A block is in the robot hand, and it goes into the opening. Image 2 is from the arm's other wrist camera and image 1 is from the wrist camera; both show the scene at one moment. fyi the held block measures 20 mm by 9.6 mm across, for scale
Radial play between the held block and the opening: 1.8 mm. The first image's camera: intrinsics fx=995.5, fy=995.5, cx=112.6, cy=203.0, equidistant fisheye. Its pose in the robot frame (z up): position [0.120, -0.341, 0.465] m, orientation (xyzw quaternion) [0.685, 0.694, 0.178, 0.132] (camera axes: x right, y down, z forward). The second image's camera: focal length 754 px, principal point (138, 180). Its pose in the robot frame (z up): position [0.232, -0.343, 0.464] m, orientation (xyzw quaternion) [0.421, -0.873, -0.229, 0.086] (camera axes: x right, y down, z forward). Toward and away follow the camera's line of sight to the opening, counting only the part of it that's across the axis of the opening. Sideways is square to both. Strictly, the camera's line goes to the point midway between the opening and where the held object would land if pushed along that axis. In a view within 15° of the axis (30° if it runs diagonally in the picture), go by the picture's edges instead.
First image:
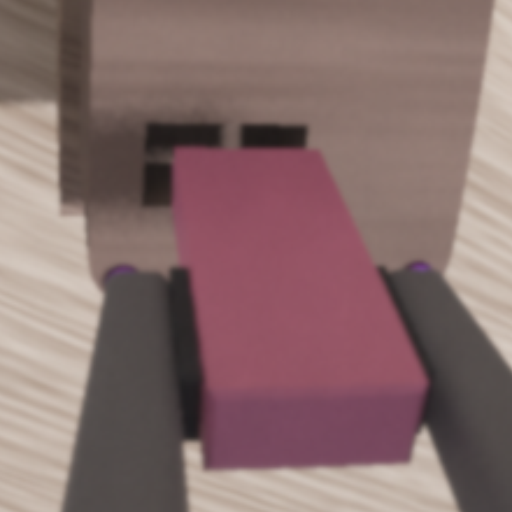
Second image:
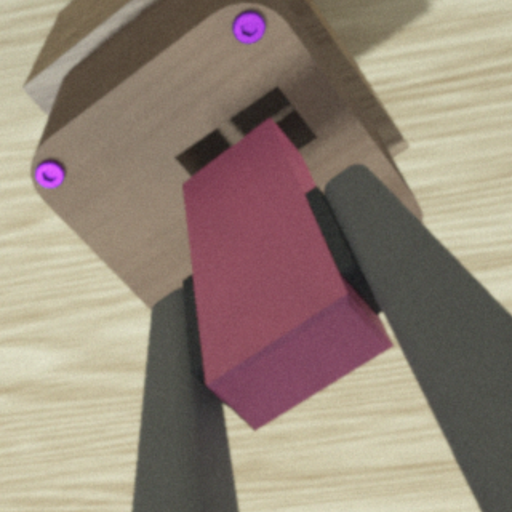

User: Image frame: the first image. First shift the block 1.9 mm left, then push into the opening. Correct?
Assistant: Not yet. Tilt the block's back end 3 degrees right, pivoting on its leading end. Then make that move, and guide it straight in.
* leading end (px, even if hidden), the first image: (245, 178)
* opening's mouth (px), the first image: (225, 166)
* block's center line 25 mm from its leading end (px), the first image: (270, 267)
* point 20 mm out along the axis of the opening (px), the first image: (250, 229)
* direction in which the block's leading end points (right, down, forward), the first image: [0.00, -0.43, 0.90]
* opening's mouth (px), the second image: (245, 147)
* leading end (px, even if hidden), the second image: (240, 168)
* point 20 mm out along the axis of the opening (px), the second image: (255, 200)
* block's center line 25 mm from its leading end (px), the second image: (261, 237)
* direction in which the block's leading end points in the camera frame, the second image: [0.00, -0.43, 0.90]
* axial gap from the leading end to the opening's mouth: 5.6 mm
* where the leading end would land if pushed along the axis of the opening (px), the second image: (238, 154)
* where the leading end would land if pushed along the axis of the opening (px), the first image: (238, 162)

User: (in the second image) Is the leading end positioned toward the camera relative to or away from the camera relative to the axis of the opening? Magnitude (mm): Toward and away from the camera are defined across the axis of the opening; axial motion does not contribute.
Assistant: 1.3 mm away
